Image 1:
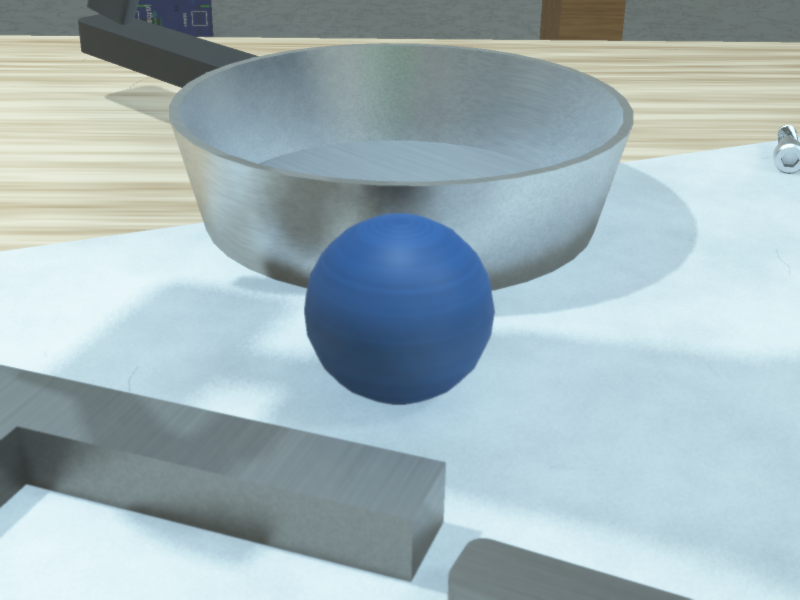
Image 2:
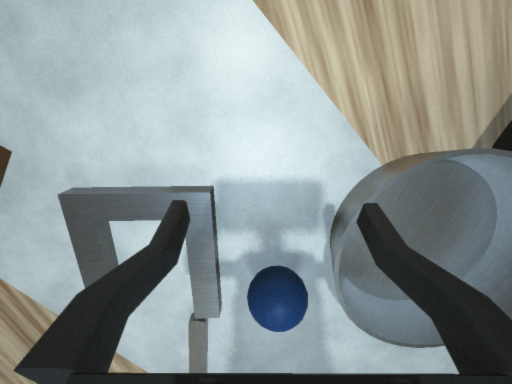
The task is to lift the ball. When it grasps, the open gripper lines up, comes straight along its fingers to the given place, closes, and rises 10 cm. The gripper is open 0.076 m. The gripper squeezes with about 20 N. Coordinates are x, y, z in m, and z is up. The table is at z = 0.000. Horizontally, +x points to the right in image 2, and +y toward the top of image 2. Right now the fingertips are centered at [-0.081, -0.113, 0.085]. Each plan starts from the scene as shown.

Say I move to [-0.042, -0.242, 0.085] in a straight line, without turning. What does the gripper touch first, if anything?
Nothing

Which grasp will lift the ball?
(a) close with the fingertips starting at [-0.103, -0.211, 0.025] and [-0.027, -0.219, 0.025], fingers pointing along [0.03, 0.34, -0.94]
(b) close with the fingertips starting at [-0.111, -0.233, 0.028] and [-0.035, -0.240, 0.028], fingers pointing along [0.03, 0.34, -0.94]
(a)

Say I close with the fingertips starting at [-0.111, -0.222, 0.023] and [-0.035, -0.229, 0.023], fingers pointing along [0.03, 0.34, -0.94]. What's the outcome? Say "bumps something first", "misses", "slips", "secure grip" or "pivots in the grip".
secure grip

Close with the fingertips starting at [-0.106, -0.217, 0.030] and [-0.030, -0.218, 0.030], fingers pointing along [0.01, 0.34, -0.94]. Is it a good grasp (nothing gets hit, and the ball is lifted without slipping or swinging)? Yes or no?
Yes

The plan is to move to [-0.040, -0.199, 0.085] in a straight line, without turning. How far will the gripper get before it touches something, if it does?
All the way
